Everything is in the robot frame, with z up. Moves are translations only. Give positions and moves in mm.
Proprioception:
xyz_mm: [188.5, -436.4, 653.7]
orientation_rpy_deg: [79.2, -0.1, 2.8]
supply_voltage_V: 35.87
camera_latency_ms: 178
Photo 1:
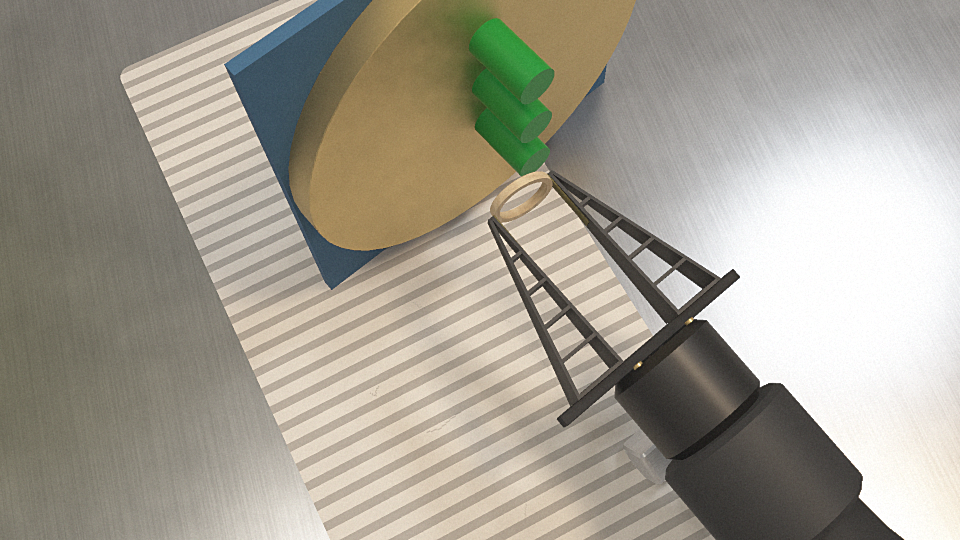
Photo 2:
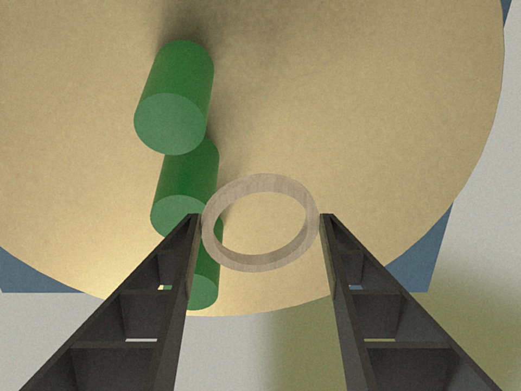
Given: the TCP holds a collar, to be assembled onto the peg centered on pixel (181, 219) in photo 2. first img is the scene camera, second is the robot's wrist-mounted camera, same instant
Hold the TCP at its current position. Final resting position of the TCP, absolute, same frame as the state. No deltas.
[188.5, -436.4, 653.7]
